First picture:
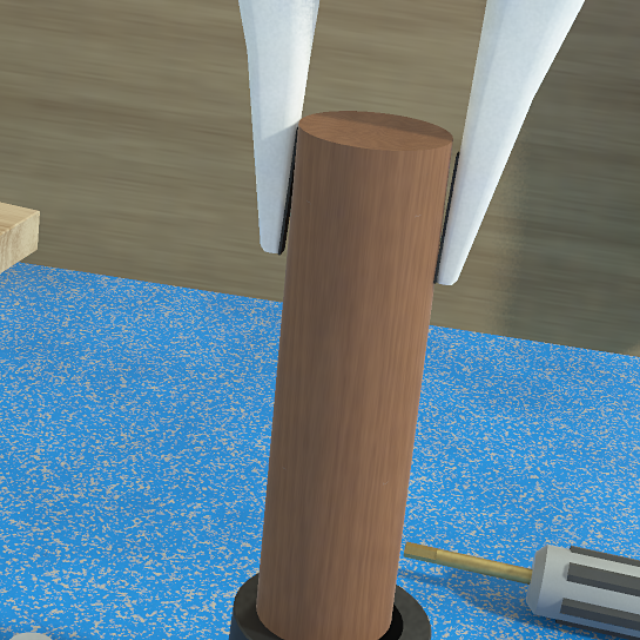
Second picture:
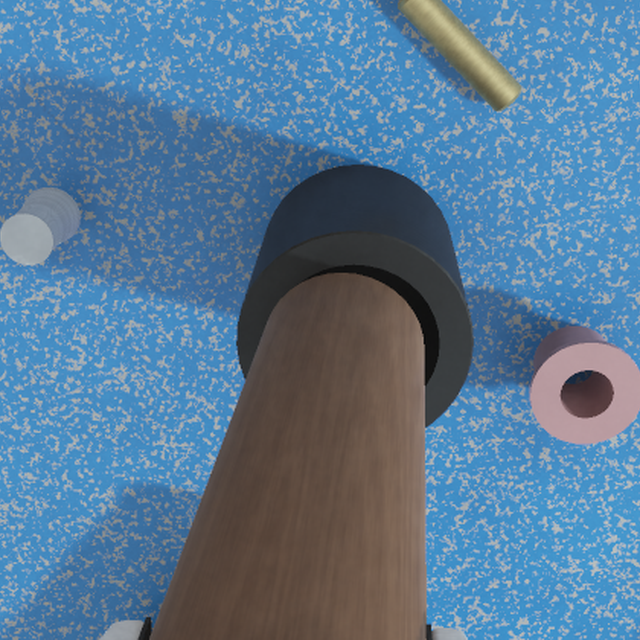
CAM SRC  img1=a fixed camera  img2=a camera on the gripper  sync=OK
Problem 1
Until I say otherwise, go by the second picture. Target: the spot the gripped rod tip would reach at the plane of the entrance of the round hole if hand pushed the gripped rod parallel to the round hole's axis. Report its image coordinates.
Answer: (343, 347)
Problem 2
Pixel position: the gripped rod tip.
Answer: (343, 348)
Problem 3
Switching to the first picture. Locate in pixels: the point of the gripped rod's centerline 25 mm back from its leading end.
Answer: (334, 516)
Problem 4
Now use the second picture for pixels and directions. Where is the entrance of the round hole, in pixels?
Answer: (354, 344)
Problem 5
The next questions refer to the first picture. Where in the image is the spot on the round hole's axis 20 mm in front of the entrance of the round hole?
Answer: (345, 540)
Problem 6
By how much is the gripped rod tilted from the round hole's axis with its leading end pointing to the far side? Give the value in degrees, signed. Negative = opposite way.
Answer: 0
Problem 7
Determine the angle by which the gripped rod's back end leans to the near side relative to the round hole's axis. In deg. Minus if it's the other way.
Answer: 0
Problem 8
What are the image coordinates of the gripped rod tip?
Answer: (323, 610)
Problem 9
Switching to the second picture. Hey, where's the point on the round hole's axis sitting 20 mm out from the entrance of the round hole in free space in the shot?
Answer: (352, 389)
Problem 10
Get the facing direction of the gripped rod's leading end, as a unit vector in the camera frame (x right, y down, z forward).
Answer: [0.08, -0.33, 0.94]
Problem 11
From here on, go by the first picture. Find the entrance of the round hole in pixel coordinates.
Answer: (332, 614)
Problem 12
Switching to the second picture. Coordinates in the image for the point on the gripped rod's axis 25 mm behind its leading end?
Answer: (333, 406)
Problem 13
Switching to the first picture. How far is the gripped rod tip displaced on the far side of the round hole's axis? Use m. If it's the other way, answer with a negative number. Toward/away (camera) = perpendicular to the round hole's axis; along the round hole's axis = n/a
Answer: -0.0003
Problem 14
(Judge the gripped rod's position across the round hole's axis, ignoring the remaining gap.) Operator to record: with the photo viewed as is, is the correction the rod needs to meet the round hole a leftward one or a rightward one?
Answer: Rightward
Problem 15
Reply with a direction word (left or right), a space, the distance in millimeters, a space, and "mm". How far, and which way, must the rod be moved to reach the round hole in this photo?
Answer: right 2.2 mm
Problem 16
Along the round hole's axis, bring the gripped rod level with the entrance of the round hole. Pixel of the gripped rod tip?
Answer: (323, 613)
